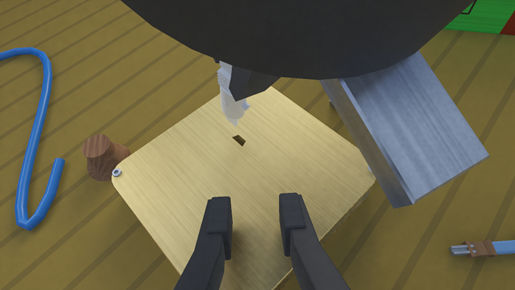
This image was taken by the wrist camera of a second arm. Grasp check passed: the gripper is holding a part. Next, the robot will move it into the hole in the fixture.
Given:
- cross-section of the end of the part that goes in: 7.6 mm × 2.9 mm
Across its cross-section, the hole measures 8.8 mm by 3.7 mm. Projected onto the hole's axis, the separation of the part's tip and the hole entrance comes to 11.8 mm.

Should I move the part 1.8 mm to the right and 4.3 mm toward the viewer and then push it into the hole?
Not yet. Tilt the part's top 4.7 degrees to the left and 18.3 degrees away from the viewer, pivoting on its lower end. Roll it 5.0 degrees clockwise, as seen from its top. Then make that move, and push it straight in.
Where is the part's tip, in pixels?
(232, 121)
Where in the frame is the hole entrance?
(239, 139)
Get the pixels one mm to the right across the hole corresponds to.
1.8
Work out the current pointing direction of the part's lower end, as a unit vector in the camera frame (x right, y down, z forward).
[-0.09, 0.30, 0.95]
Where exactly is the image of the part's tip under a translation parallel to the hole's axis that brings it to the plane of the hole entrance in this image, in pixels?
(235, 134)
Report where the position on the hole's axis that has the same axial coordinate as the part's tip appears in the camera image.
(237, 126)
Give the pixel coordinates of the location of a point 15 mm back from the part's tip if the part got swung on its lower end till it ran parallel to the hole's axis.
(229, 102)
